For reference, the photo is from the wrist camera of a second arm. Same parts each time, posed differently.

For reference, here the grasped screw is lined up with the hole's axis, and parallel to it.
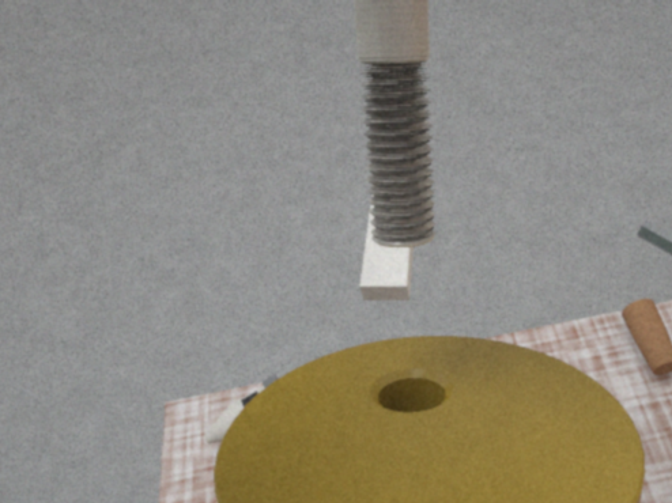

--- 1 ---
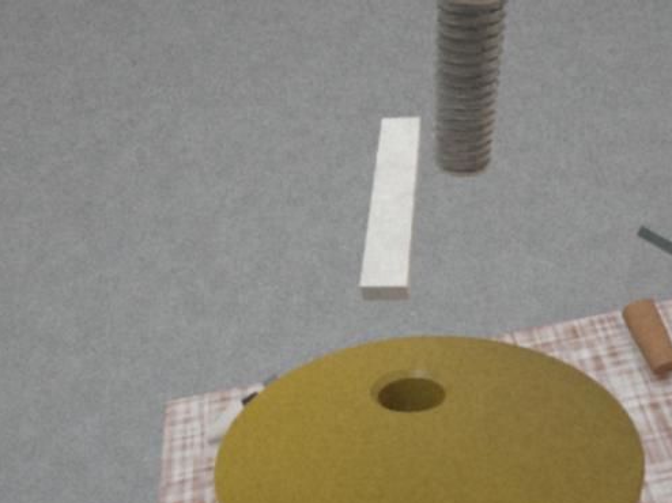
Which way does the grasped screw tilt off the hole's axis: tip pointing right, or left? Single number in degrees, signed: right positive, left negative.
-3
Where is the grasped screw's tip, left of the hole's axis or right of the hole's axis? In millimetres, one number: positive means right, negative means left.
5.6
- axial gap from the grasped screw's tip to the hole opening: 21.8 mm

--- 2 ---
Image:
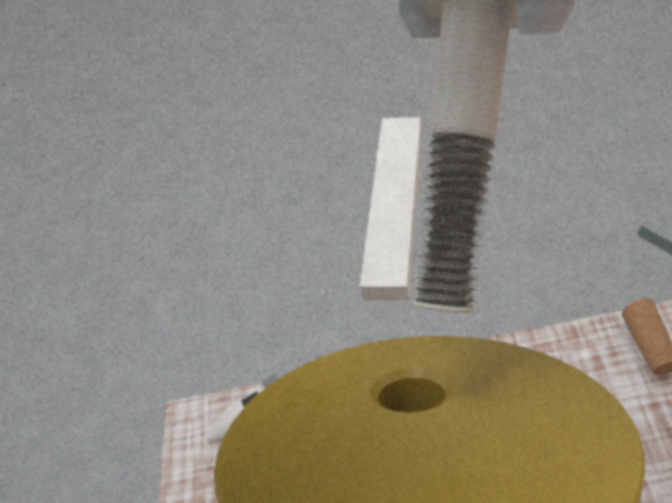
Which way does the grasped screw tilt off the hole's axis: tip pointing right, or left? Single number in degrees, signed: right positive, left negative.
-9
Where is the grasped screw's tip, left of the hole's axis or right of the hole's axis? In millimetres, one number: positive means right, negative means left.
3.4
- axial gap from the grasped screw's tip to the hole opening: 10.7 mm

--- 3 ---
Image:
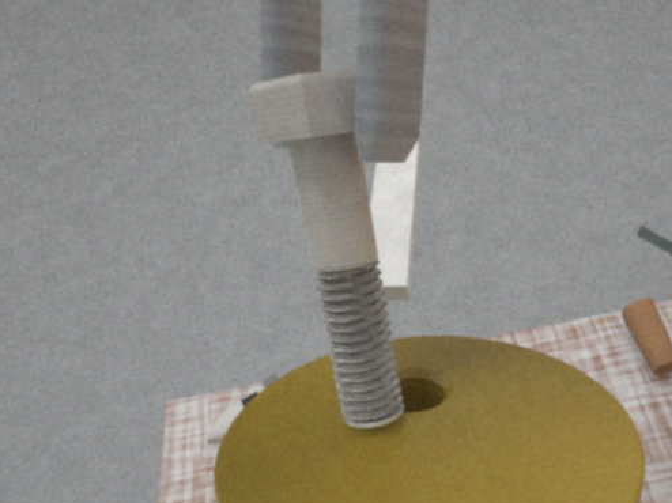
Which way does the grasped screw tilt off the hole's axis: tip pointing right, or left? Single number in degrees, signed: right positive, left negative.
5
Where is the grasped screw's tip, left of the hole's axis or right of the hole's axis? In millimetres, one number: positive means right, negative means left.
-3.9
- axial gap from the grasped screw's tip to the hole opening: 0.6 mm

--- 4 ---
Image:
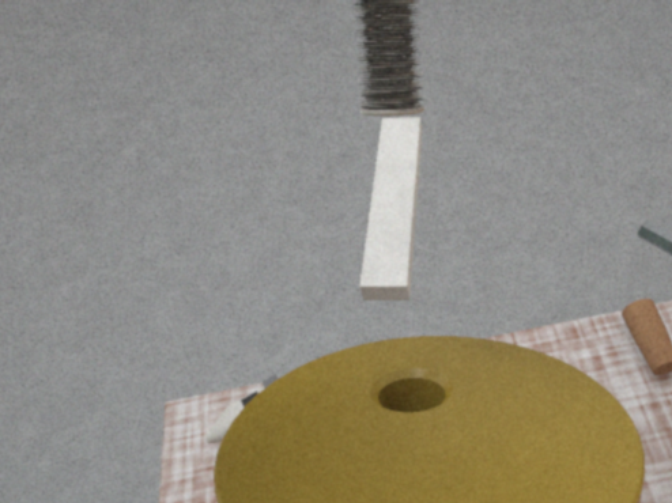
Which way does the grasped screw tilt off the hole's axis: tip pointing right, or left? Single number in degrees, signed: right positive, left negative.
0
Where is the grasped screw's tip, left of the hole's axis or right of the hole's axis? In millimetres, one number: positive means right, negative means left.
-0.4
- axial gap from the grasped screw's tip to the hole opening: 26.9 mm

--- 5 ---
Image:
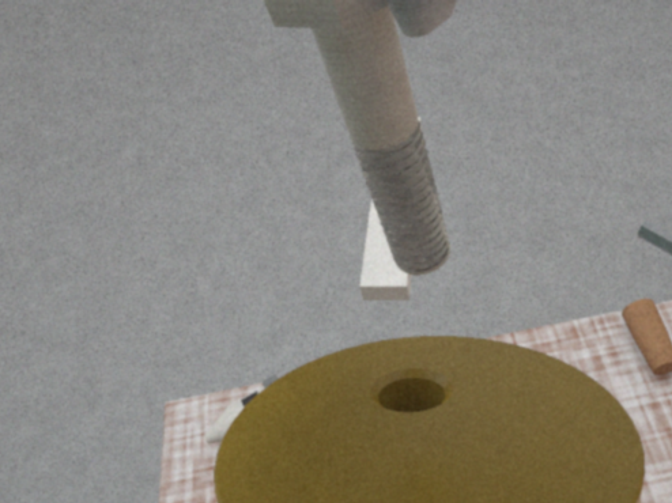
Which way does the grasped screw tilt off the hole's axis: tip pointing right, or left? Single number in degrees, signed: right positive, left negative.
11
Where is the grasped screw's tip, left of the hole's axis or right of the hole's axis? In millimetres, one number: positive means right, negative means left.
1.8
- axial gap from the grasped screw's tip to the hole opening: 13.1 mm

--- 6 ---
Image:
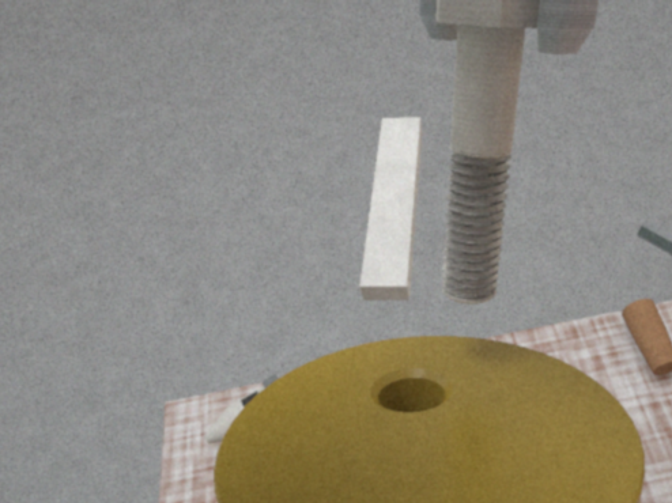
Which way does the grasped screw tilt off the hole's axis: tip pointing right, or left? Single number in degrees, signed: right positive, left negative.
-4
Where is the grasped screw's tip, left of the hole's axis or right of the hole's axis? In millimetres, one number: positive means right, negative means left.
6.3
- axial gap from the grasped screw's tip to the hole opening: 8.3 mm

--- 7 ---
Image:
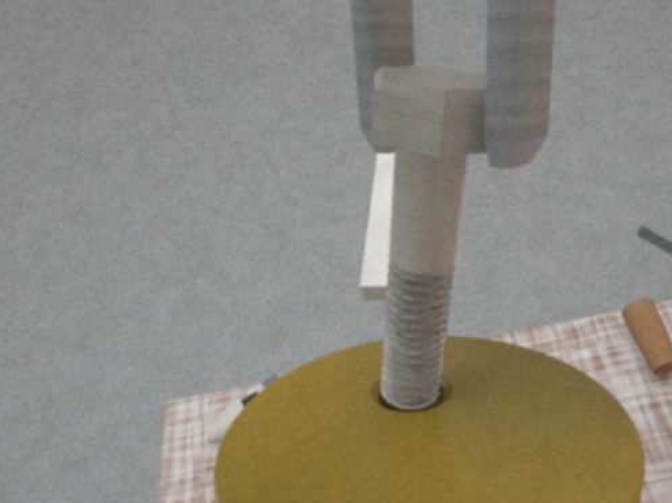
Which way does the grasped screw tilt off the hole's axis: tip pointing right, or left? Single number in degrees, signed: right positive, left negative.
-6
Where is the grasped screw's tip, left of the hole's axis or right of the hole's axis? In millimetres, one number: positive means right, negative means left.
-0.2
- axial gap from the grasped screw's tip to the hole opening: 0.6 mm
